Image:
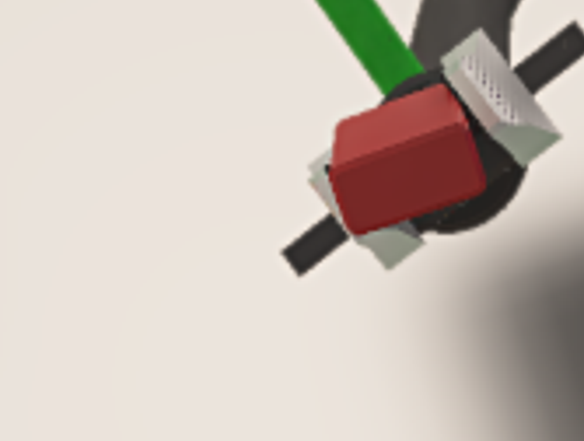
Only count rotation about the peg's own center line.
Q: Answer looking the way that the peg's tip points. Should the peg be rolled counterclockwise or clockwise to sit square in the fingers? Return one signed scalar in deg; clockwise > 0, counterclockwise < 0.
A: 19
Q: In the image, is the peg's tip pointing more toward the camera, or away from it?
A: toward
